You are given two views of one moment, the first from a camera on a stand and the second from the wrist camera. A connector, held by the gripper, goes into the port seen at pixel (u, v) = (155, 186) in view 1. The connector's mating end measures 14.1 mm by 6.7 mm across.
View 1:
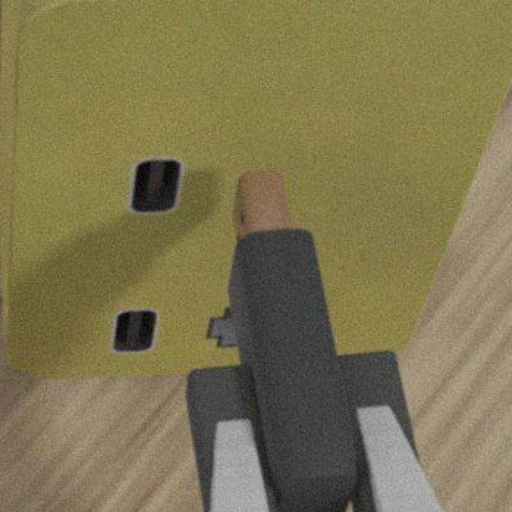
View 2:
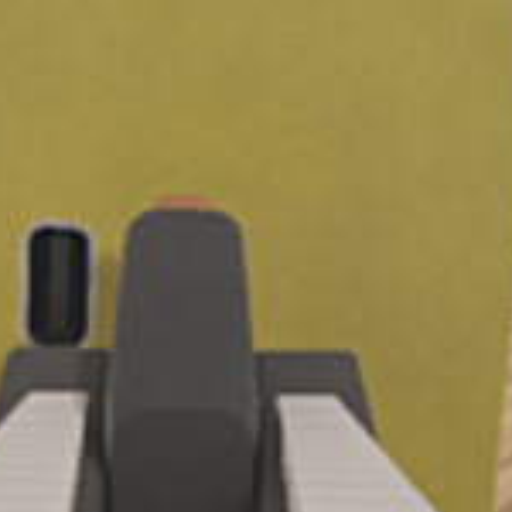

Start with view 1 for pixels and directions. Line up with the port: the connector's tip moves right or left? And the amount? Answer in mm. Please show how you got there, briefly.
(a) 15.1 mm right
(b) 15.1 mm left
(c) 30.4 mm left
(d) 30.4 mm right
Leading end at [256, 195], port at [155, 186]
Gap along the axis ≈ 7.2 mm
Pushed straight in, it lands at [250, 156]
Its miss has a component of 98.1 px right
Scale that way ≈ 6.51 px/mm
Offset = 98.1 / 6.51 = 15.1 mm
So: b

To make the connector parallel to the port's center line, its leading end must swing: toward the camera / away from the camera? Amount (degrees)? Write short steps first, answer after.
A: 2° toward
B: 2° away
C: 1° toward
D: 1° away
Leading end at [256, 195]
50 mm back along its center line: [313, 498]
If it were straight, that would be at [300, 496]
The difference has a component of 4.8 px away from the camera
At about 3.01 px/mm, that's 4.8 / 3.01 = 1.6 mm
Its back end leans asin(1.6 / 50) = 2° that way, so its leading end points toward the camera
So: B

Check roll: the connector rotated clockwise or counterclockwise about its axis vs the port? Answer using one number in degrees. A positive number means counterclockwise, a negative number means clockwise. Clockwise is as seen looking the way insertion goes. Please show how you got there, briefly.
Across its leading end, its midline runs from [234, 197] to [278, 193]
Matched to the port, that would run from [234, 196] to [278, 193]
So it's rolled about 2° counterclockwise
So: 2

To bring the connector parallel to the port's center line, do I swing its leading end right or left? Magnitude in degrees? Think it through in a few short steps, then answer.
Leading end at [256, 195]
50 mm back along its center line: [313, 498]
If it were straight, that would be at [300, 496]
The difference has a component of 13.5 px right
At about 7.26 px/mm, that's 13.5 / 7.26 = 1.9 mm
Its back end leans asin(1.9 / 50) = 2° that way, so its leading end points left
So: right, 2°

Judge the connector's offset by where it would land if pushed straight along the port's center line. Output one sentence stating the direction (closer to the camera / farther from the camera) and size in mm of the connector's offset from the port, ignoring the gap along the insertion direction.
The connector is 4.6 mm closer to the camera.

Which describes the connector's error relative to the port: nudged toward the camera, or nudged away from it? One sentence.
It's nudged toward the camera.

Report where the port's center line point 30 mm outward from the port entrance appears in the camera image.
[175, 354]

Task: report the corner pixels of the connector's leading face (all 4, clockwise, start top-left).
[238, 171], [283, 167], [273, 217], [230, 221]

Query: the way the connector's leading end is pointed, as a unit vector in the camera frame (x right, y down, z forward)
[-0.11, -0.87, 0.48]

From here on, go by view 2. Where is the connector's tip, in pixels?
[183, 256]

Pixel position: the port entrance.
[58, 287]

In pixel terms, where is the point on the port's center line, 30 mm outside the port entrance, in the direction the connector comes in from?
[16, 408]

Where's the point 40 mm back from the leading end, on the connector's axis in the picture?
[181, 445]

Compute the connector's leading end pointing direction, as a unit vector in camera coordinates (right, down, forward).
[0.00, -0.28, 0.96]

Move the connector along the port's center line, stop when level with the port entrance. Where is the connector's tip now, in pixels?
[186, 233]
